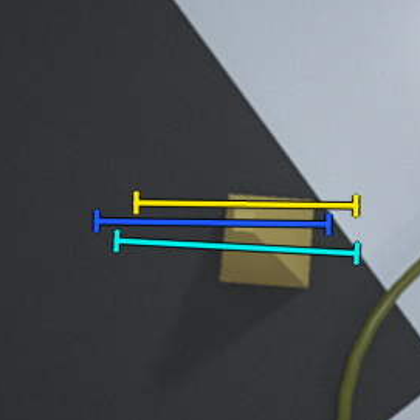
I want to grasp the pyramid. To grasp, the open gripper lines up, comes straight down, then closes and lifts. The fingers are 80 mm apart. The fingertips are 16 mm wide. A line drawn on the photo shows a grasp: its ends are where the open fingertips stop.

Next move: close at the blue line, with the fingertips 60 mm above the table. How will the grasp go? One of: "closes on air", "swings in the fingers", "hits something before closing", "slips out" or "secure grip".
secure grip
